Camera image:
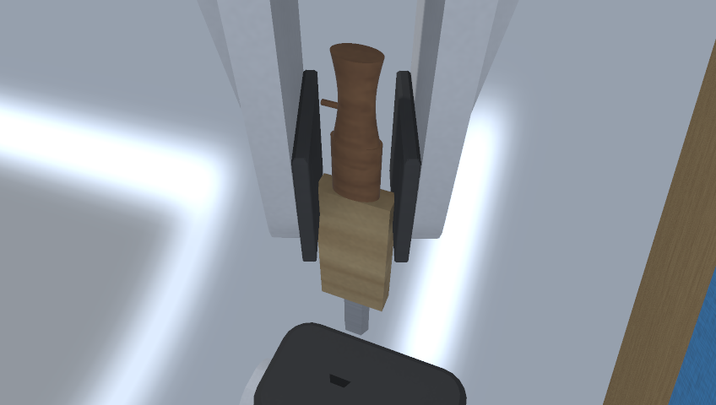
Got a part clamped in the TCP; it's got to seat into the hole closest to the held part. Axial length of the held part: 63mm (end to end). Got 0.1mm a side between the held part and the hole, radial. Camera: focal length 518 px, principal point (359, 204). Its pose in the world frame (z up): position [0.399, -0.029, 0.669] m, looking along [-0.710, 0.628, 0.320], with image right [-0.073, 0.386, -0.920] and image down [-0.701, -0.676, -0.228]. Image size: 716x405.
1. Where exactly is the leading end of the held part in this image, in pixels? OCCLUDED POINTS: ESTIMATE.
(354, 329)

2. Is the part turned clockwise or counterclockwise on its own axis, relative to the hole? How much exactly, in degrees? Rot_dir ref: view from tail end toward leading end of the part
0°

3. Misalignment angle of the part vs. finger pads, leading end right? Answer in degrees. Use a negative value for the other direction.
0

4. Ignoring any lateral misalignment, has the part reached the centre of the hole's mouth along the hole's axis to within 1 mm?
no

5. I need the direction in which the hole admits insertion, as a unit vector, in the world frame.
[-1.00, 0.00, 0.10]

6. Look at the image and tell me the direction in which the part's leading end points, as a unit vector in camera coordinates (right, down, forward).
[-0.01, 0.68, 0.74]

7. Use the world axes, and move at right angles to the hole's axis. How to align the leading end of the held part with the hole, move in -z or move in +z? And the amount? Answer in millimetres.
+z, 3.3 mm

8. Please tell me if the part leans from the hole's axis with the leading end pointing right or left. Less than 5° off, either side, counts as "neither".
neither

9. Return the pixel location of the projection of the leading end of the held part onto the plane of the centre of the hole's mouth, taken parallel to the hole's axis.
(353, 381)

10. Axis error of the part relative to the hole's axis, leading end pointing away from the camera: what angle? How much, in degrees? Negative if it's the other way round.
0

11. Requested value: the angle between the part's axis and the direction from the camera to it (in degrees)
29°

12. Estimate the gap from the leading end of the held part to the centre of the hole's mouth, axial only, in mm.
25.0 mm

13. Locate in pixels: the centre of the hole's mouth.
(338, 381)
